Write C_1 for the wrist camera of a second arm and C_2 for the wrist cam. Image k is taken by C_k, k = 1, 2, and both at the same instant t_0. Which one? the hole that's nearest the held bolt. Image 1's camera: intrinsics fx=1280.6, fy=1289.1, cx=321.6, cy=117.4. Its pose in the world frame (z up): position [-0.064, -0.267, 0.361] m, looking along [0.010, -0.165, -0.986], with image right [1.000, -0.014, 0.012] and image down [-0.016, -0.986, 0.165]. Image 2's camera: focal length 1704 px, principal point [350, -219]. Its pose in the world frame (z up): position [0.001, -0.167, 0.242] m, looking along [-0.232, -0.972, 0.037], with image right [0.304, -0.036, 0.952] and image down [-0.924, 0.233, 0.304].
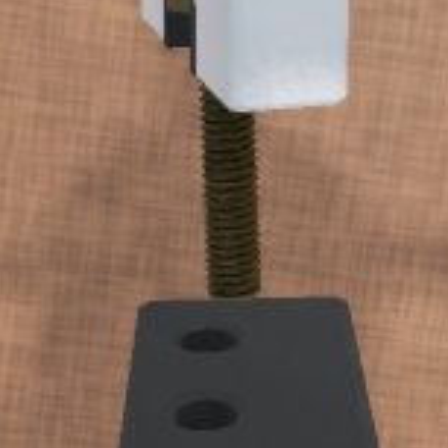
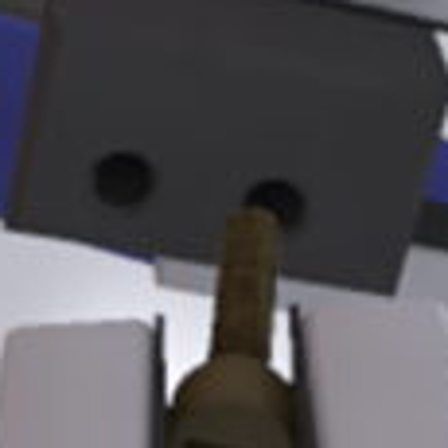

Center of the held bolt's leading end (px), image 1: [234, 293]
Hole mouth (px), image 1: [206, 409]
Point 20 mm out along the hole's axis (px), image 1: [202, 196]
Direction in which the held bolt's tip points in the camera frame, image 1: [0.02, 0.98, 0.21]
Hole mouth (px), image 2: [273, 210]
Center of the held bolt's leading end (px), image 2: [251, 232]
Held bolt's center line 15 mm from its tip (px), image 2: [242, 330]
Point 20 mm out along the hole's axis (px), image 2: [287, 332]
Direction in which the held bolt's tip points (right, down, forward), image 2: [-0.01, -0.25, 0.97]
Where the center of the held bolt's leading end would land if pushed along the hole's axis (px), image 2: [246, 179]
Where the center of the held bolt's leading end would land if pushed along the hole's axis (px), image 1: [235, 390]
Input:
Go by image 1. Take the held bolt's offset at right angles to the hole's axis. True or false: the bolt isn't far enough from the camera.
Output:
False
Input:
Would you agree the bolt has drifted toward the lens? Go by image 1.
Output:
No
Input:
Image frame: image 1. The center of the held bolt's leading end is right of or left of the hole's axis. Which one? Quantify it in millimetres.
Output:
Right, 2.7 mm
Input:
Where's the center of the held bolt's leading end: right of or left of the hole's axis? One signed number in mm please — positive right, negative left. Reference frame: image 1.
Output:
2.7
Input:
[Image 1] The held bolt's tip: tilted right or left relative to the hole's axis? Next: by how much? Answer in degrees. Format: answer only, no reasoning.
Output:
Right, 1 deg
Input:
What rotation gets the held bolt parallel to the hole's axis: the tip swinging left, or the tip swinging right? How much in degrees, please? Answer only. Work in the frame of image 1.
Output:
Left, 1 deg
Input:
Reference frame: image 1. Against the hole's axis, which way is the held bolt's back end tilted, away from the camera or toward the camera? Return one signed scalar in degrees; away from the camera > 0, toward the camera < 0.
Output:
5
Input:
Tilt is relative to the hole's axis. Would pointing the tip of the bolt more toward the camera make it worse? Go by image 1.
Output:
Yes
